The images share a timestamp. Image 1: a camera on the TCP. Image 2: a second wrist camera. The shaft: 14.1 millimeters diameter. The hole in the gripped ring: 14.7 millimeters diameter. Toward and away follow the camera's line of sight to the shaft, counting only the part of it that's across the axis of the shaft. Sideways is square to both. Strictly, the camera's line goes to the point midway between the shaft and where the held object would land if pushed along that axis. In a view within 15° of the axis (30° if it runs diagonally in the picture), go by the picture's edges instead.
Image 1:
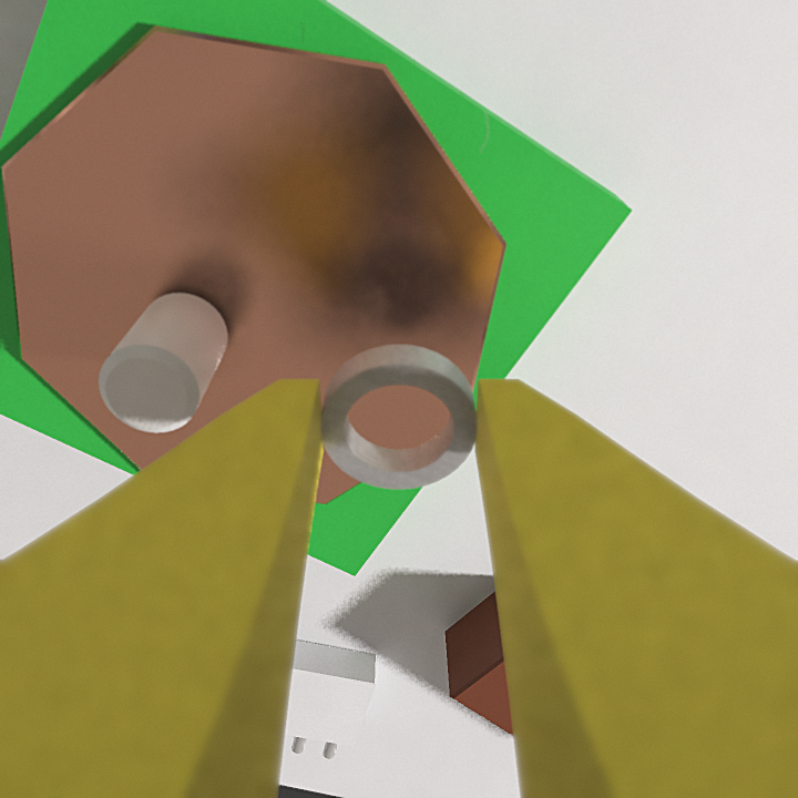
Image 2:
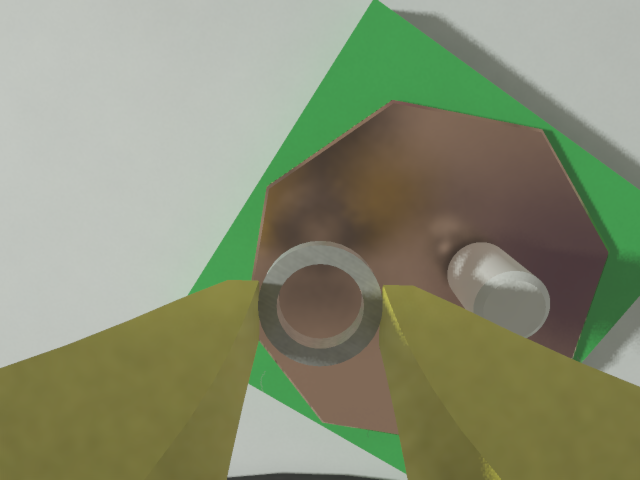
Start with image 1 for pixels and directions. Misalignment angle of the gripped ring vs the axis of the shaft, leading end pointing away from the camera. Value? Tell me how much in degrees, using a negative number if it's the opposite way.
-6
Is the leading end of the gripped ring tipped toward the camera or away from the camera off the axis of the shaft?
Toward
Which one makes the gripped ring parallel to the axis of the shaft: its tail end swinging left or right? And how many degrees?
2° left
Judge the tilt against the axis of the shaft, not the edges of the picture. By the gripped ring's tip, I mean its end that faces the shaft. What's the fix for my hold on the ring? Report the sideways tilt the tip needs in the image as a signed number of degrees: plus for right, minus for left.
2°
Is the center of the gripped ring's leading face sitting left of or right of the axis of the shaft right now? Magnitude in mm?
33.8 mm right
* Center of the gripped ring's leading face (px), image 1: [398, 408]
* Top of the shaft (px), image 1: [146, 394]
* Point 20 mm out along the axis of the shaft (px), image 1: [95, 475]
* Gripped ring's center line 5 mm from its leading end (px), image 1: [399, 429]
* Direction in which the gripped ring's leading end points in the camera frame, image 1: [0.00, -0.57, 0.82]
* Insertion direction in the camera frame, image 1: [0.00, -0.48, 0.88]
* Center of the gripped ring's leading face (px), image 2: [320, 298]
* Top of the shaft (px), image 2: [514, 310]
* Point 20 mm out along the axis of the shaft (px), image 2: [565, 364]
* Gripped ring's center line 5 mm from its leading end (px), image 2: [320, 306]
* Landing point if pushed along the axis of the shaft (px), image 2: [320, 296]
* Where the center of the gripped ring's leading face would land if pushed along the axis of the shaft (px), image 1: [398, 403]
